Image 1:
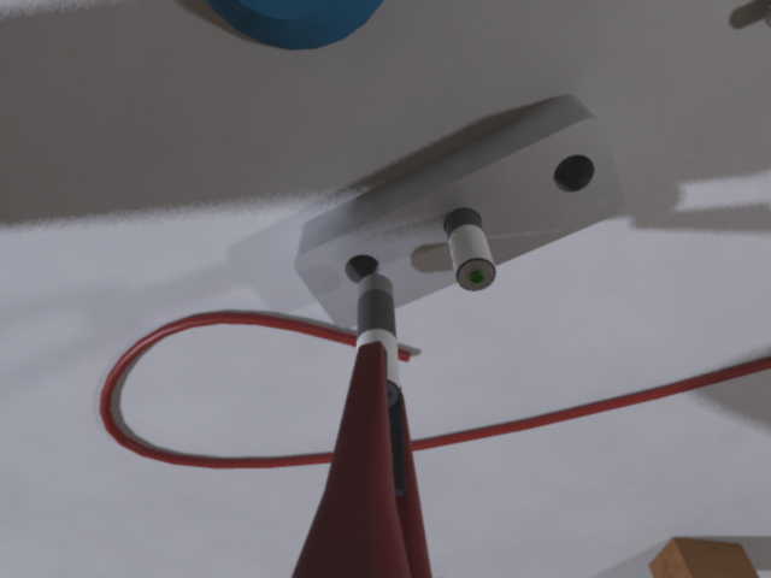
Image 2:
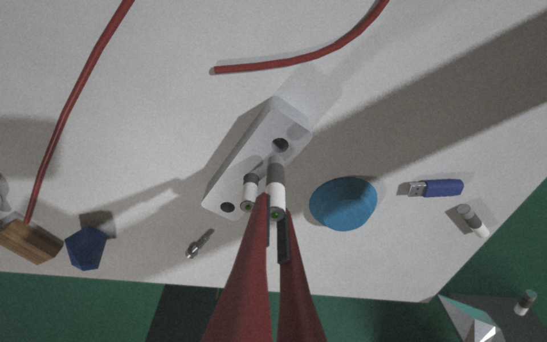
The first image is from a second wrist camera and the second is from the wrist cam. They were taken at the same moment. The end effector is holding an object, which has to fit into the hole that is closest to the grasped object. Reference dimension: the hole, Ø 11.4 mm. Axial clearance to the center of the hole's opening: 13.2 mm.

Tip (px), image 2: (275, 161)
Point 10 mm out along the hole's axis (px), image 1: (362, 287)
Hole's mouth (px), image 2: (279, 145)
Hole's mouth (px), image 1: (363, 269)

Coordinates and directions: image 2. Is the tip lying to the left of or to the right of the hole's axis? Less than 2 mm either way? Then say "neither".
Left

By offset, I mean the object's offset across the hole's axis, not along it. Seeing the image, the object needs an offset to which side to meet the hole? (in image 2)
The right
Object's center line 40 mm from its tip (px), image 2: (274, 208)
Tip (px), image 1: (375, 288)
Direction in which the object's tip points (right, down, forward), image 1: [-0.02, -0.59, 0.81]

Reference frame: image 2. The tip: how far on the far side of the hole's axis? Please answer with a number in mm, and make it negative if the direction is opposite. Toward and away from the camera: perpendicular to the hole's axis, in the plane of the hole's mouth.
+3.6

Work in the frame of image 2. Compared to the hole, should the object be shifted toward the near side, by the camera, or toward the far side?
Toward the near side, 3.6 mm.
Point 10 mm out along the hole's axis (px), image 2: (279, 153)
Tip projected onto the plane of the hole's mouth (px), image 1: (375, 264)
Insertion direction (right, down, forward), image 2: [0.01, -0.60, 0.80]
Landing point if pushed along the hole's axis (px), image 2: (275, 150)
